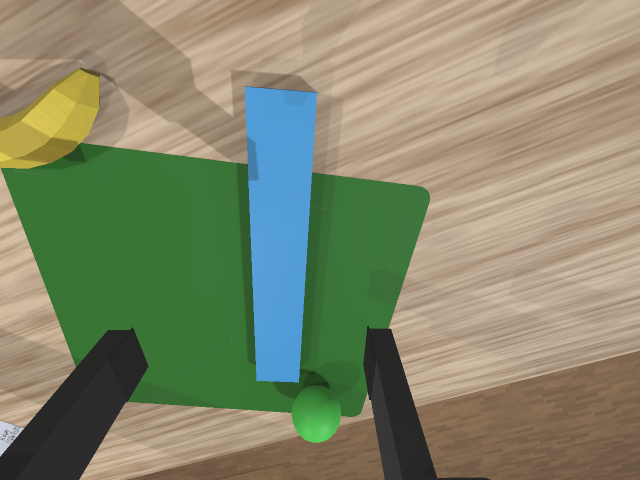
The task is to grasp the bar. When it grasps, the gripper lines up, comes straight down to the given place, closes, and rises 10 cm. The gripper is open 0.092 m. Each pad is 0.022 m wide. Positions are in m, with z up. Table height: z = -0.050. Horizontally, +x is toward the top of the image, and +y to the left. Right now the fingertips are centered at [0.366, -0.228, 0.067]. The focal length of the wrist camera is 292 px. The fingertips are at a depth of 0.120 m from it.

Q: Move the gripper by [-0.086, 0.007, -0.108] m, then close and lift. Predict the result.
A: It's held firmly, and lifts cleanly.
